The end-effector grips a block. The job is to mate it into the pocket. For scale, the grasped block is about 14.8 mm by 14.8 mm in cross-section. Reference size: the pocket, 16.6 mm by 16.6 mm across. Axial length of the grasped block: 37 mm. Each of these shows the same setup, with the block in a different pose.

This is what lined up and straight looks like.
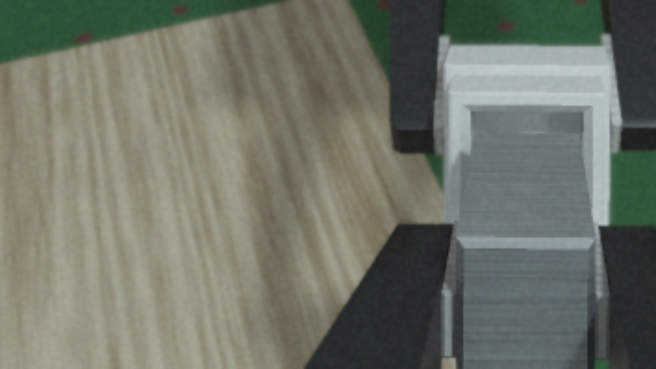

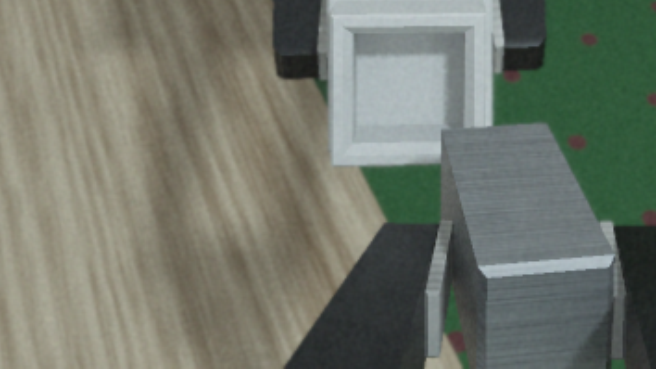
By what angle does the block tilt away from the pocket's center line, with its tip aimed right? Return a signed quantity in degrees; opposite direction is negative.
-6

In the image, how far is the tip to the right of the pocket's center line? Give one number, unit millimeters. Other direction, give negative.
11.5

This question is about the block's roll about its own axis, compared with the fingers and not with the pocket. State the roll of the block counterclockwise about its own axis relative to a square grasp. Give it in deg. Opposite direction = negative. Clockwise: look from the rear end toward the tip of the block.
-1

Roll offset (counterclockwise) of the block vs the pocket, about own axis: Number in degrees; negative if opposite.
0

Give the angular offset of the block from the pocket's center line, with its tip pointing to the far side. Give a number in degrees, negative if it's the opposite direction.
-3

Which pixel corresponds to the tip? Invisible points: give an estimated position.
(492, 173)

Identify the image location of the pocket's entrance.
(408, 90)

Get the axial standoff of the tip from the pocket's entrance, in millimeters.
9.6

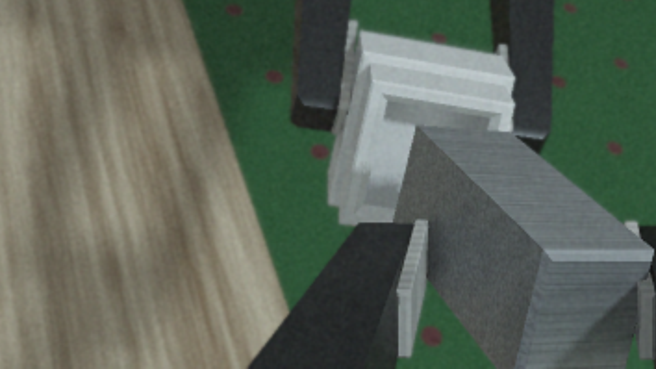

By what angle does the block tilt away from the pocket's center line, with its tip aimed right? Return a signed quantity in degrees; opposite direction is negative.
-16

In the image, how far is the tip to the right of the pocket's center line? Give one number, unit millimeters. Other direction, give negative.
2.4

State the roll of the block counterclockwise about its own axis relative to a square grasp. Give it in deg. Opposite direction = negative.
-15

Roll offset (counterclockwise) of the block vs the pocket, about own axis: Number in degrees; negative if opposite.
-1

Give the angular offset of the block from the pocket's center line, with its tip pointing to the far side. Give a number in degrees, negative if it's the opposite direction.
-8

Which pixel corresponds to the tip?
(449, 177)

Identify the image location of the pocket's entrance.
(428, 164)

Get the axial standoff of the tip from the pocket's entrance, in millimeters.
17.2

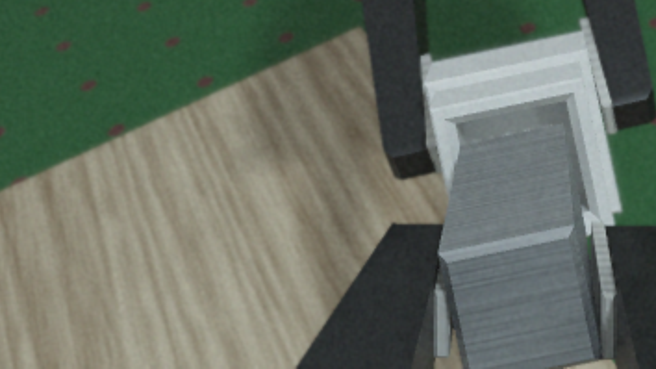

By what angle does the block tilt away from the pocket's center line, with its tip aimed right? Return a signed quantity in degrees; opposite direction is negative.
0

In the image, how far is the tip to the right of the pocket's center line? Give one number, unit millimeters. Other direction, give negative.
0.1

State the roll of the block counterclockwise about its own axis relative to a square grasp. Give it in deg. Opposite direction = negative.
12

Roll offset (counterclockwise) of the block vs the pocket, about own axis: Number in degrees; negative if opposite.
0

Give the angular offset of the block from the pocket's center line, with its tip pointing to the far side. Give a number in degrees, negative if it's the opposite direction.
0

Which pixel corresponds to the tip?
(522, 183)

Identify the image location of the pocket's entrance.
(522, 170)

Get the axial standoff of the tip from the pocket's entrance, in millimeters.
4.1

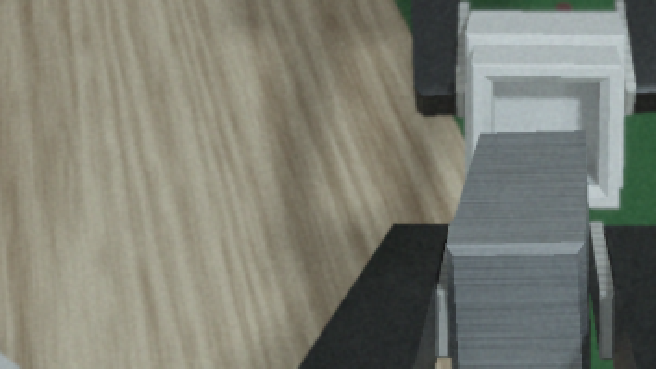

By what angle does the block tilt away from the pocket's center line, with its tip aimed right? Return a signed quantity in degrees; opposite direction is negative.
3

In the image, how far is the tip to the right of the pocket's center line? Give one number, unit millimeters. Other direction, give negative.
-1.7

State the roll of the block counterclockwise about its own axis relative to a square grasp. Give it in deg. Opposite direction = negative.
3

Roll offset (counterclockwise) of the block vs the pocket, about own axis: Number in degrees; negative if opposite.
3

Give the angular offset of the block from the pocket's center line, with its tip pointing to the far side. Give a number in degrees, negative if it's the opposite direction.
4

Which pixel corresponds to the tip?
(535, 180)

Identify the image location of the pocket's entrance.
(545, 137)

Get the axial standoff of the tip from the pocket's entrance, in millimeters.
12.8
